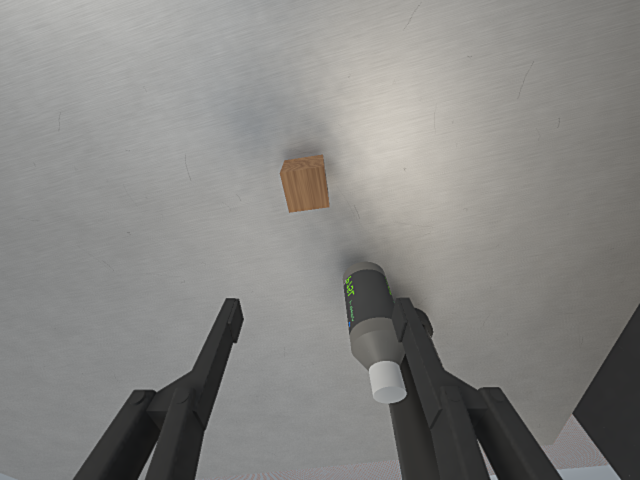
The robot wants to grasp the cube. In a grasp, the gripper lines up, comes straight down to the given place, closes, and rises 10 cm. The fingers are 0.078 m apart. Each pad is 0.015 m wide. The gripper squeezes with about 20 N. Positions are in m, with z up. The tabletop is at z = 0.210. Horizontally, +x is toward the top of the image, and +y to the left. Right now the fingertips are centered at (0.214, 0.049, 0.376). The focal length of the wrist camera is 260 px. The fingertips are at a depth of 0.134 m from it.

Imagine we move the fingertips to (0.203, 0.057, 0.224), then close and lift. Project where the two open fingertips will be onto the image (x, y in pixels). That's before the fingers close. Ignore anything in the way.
(272, 202) and (347, 202)

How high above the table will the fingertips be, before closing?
0.014 m

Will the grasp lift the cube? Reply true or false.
false

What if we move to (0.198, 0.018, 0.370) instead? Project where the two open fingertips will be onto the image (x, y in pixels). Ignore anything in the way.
(303, 319) and (440, 318)

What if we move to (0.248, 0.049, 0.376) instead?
(229, 256) and (404, 256)
